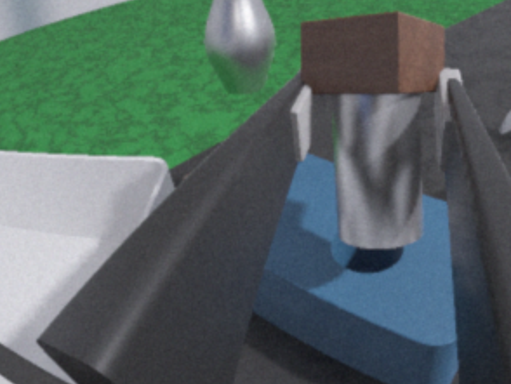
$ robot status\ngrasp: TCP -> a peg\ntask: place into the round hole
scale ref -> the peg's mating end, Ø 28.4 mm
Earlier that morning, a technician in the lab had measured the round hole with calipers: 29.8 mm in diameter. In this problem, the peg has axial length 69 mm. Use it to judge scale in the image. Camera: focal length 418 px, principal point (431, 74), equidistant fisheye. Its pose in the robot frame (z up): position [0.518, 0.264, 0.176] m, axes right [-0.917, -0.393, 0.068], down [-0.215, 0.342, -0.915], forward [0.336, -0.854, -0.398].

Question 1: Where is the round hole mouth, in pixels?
(367, 245)
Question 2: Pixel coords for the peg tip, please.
(380, 232)
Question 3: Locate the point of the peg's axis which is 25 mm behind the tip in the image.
(377, 160)
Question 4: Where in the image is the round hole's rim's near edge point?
(367, 273)
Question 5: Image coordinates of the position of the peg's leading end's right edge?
(422, 230)
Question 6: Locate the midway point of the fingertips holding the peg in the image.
(380, 87)
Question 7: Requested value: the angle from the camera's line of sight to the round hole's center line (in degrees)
43
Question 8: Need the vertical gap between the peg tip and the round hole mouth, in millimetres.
25.8
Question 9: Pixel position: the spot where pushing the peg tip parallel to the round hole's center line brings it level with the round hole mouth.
(381, 279)
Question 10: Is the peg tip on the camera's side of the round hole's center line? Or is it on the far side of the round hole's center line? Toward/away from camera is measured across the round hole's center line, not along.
Camera's side
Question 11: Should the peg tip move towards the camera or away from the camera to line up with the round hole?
Away
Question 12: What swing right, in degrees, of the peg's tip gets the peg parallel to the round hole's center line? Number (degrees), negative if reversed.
-2
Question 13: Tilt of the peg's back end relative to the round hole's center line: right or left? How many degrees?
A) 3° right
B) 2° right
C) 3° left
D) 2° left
D
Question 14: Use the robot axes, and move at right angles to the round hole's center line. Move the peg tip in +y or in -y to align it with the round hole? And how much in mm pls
12.9 mm -y
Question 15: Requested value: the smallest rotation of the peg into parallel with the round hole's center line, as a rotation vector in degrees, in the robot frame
[-21, -14, 0]
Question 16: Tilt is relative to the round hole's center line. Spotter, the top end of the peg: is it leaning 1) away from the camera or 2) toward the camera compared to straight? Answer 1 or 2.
1
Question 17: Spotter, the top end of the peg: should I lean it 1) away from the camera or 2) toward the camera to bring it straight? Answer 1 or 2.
2
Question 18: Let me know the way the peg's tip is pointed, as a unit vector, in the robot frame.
[-0.24, 0.35, -0.91]
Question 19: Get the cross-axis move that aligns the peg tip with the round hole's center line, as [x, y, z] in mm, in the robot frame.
[13.3, -12.9, 0.0]
